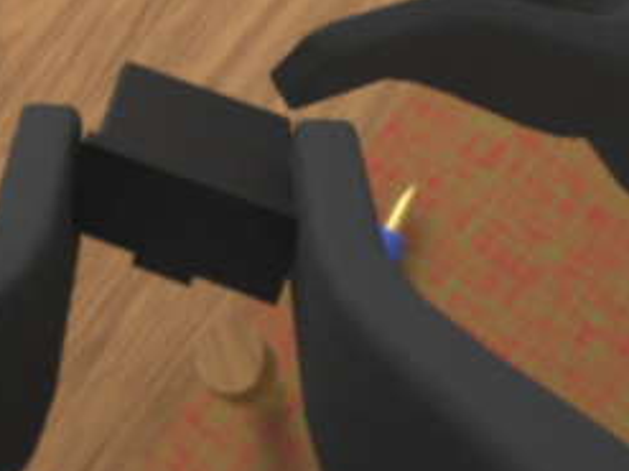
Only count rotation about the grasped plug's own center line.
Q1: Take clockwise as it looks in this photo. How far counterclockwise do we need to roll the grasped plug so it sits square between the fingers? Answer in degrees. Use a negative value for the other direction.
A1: 16
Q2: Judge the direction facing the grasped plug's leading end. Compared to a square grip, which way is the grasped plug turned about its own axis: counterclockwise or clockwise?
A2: Counterclockwise
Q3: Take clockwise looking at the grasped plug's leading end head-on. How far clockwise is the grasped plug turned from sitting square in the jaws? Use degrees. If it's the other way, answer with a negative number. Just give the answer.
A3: -16
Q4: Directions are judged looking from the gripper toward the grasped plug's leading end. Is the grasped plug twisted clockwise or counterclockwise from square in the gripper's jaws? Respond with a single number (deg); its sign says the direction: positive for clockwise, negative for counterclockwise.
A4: 16
